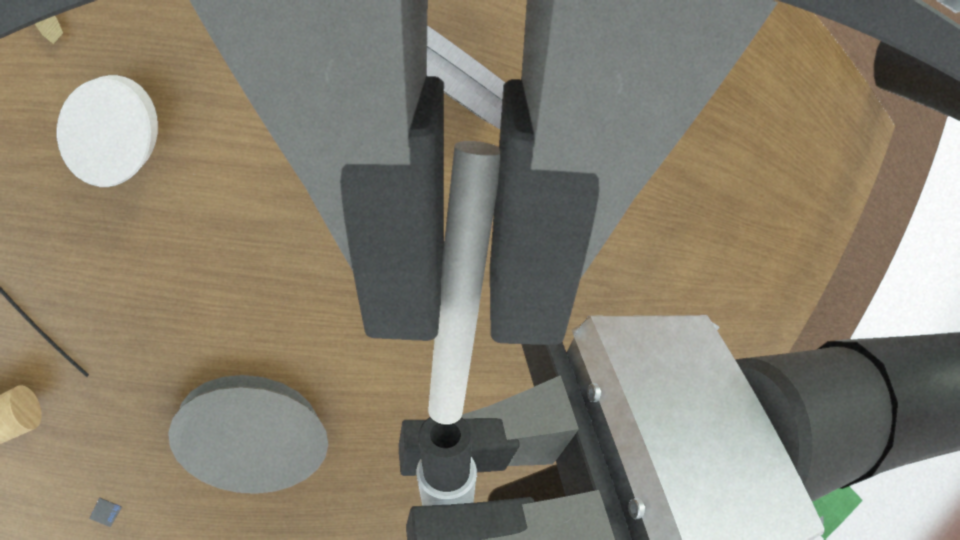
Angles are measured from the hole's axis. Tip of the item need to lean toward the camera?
No
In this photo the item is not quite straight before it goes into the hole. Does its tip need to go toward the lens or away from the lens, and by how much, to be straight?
Away from the lens, 11°
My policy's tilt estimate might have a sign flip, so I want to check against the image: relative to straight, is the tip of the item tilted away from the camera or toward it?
The tip is tilted toward the camera.
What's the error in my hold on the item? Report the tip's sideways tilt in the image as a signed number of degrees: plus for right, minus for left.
-5°
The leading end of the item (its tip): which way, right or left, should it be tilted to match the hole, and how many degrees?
Right, 5°
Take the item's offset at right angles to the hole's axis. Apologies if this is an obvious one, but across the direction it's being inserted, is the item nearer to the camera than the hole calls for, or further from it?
nearer
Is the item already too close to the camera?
Yes
